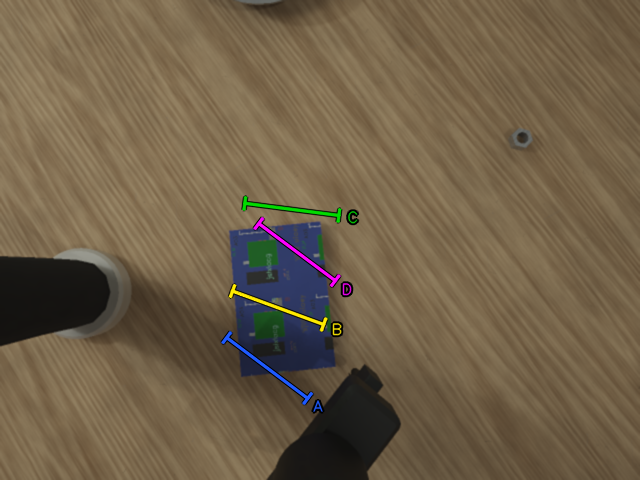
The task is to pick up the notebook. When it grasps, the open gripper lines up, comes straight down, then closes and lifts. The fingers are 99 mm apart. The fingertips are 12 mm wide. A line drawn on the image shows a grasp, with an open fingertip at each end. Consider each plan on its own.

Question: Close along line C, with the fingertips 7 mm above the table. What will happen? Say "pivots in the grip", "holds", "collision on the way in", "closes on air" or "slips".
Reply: closes on air

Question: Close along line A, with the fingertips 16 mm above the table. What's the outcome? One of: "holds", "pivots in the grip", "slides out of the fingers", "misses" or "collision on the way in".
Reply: misses
